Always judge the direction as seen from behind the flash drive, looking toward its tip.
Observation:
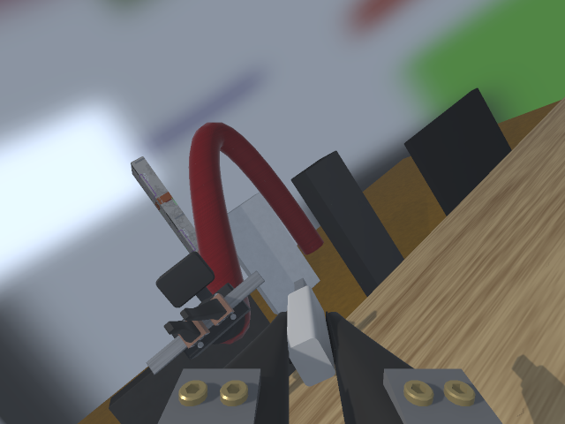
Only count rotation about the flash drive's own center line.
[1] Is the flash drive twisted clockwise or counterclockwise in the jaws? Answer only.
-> counterclockwise
